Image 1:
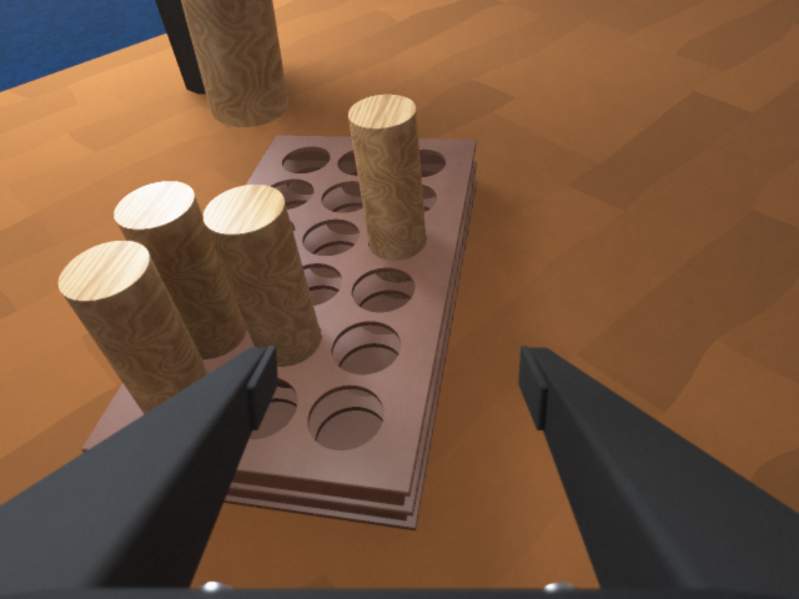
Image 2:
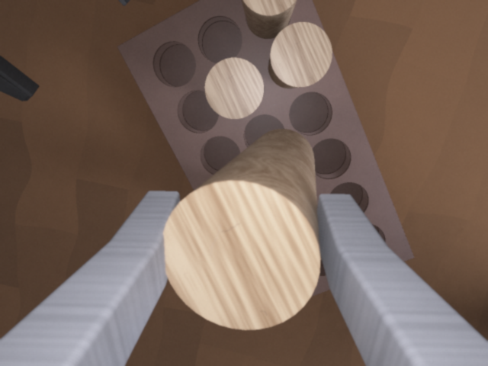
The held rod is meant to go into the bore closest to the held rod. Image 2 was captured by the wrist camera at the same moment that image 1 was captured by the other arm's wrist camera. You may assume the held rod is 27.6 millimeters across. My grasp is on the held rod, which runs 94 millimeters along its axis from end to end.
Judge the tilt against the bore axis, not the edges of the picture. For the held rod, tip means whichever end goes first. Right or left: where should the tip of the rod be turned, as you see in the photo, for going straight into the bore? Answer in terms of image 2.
left
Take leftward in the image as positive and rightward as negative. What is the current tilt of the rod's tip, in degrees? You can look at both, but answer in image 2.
-7°
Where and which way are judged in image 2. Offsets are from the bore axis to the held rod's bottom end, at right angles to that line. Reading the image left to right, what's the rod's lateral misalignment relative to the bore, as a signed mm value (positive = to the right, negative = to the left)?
+7.4 mm
